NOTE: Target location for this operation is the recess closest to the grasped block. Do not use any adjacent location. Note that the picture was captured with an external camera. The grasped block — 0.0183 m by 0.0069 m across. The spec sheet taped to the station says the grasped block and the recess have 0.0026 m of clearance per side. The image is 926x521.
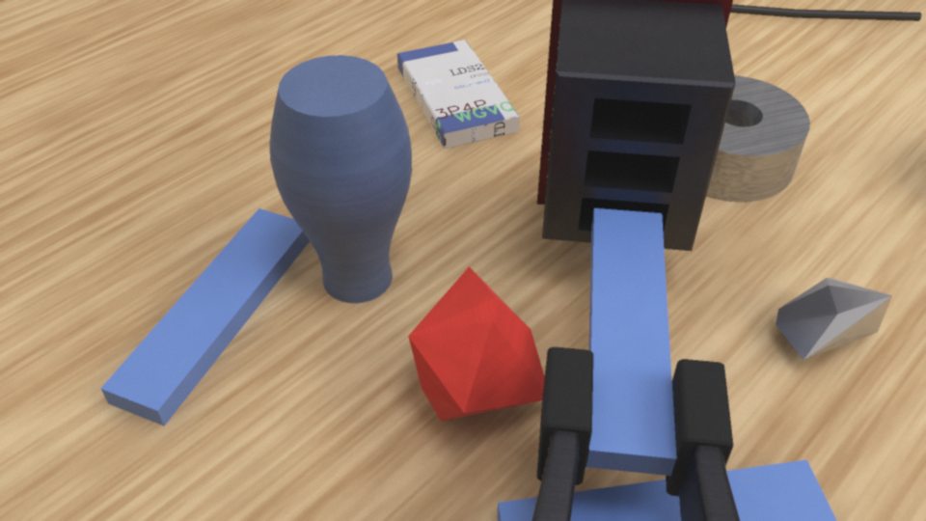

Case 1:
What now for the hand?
It's lined up and straight, so slide it straight in.
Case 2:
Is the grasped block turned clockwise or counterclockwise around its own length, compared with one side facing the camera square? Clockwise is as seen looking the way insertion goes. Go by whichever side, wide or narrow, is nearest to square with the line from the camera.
clockwise
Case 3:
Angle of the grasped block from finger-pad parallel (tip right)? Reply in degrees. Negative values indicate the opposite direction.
0
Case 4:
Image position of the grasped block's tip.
(626, 220)
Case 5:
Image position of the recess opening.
(622, 217)
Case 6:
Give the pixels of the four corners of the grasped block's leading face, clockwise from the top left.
(594, 208), (661, 213), (657, 231), (591, 226)
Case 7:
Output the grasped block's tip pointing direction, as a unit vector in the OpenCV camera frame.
[0.12, -0.71, 0.70]
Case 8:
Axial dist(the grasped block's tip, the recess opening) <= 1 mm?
yes
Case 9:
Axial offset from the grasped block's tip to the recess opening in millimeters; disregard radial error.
0 mm
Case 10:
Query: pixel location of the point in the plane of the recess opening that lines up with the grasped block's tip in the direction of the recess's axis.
(626, 219)
